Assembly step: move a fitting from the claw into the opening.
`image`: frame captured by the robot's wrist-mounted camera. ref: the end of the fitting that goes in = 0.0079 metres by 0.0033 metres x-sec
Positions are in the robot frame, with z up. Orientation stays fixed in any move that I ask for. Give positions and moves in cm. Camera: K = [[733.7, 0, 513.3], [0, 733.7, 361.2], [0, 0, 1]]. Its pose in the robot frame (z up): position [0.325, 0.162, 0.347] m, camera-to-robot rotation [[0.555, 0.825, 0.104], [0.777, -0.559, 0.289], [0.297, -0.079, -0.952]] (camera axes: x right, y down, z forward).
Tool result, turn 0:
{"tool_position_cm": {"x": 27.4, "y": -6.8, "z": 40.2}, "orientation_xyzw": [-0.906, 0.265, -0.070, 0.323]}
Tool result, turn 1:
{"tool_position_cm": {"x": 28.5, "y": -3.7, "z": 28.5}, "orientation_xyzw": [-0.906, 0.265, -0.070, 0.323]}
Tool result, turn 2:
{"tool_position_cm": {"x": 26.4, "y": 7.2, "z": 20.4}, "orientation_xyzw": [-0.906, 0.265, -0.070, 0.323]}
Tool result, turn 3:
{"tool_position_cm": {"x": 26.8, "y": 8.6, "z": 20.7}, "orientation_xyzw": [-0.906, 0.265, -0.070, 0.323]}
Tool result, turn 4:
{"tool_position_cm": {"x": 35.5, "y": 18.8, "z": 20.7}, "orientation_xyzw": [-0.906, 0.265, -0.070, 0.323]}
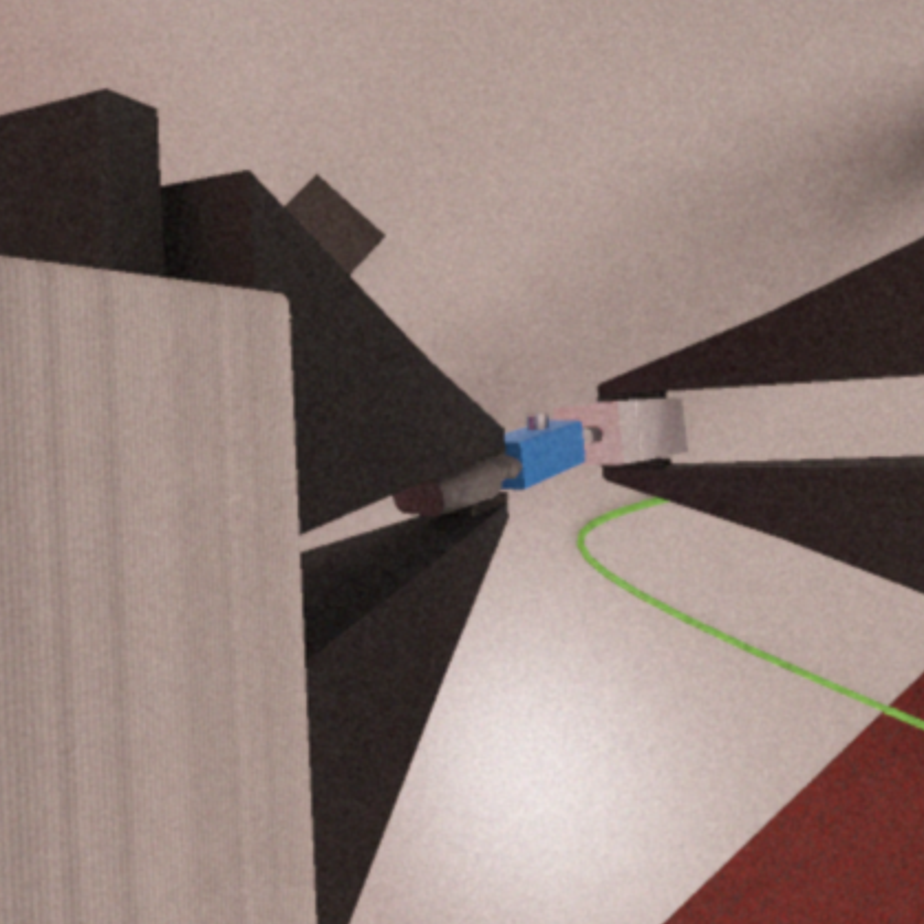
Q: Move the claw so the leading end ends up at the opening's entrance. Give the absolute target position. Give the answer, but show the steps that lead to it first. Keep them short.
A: Now at {"x": 35.5, "y": 18.8, "z": 20.7}
Move by {"x": 0.3, "y": 0.4, "z": -0.7}
x: 35.5 + 0.3 = 35.8
y: 18.8 + 0.4 = 19.2
z: 20.7 - 0.7 = 20.0
=> {"x": 35.8, "y": 19.2, "z": 20.0}
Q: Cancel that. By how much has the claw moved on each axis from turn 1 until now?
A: {"x": 7.0, "y": 22.5, "z": -7.8}
